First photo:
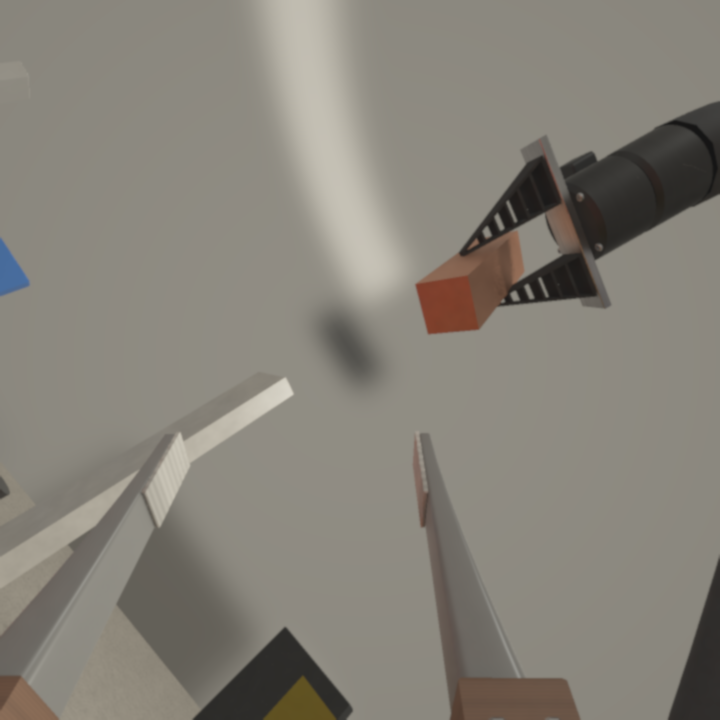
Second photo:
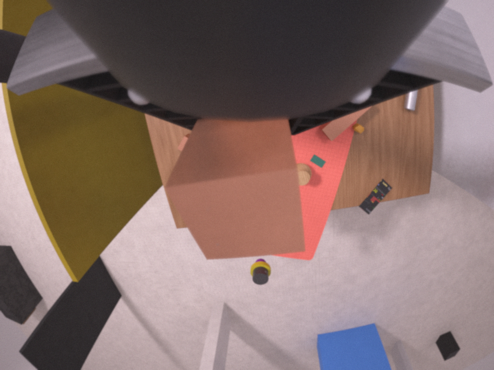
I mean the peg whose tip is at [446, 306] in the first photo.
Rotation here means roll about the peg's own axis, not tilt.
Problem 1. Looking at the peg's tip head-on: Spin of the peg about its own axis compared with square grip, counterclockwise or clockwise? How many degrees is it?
Clockwise, 12 deg
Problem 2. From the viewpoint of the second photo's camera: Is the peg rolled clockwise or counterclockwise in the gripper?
Counterclockwise
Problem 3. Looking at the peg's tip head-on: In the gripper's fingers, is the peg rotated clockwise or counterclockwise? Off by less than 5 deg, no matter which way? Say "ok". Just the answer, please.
Clockwise
